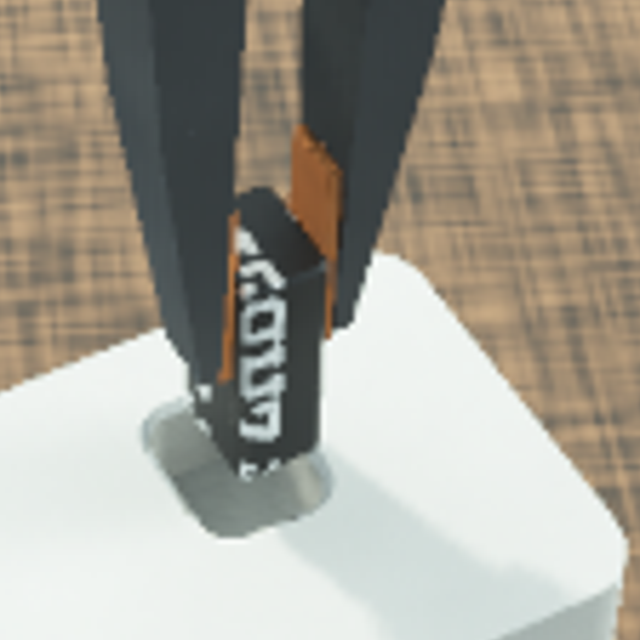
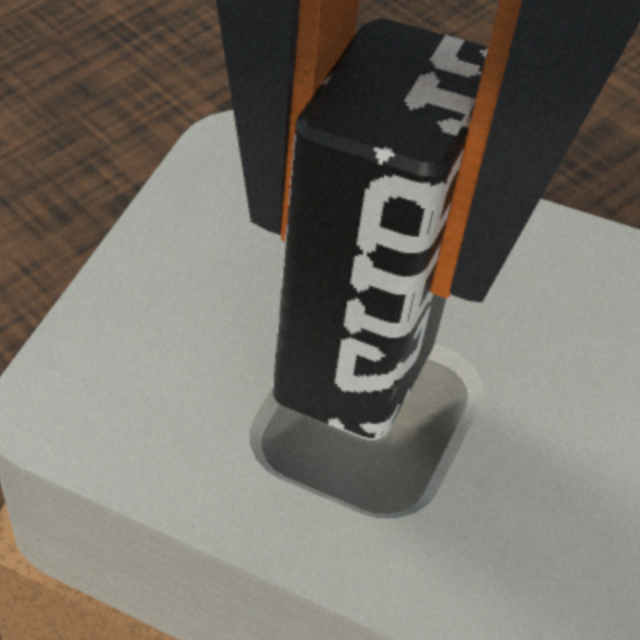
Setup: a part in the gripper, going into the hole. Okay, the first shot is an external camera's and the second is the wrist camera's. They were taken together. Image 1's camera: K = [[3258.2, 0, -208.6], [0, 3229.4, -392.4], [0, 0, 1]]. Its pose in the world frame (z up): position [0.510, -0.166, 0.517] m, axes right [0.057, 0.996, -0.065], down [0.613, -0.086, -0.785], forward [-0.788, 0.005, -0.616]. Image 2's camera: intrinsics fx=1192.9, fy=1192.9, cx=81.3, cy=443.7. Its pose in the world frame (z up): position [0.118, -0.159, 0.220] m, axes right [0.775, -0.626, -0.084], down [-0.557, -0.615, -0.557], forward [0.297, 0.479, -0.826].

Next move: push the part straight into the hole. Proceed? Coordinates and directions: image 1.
Yes. It's lined up and straight, so push it straight in.
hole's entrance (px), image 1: [236, 457]
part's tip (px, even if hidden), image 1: [251, 422]
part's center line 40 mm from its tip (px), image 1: [256, 254]
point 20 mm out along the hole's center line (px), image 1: [238, 376]
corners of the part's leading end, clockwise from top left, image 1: [186, 398], [260, 367], [317, 447], [242, 479]
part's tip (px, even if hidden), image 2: [353, 370]
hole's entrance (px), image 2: [366, 411]
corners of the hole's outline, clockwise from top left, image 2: [329, 314], [483, 371], [408, 521], [246, 453]
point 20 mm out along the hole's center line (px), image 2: [386, 310]
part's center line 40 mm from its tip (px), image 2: [398, 117]
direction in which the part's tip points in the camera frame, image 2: [0.08, 0.56, 0.83]
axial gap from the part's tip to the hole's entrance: 7 mm
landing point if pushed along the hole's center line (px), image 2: [347, 404]
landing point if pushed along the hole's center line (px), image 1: [250, 451]
